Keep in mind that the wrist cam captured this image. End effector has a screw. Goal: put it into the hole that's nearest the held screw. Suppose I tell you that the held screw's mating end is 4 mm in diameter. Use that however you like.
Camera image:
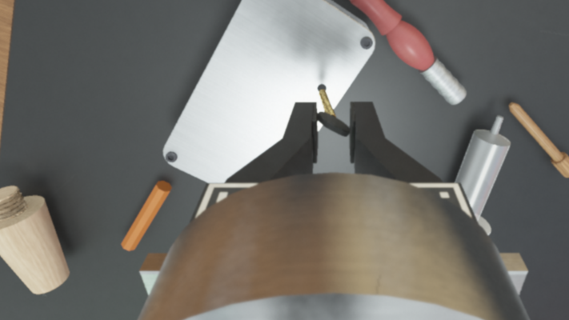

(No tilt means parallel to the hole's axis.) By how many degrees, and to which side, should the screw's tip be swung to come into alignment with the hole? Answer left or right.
5.7 degrees, right
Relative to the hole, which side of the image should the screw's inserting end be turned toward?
Right
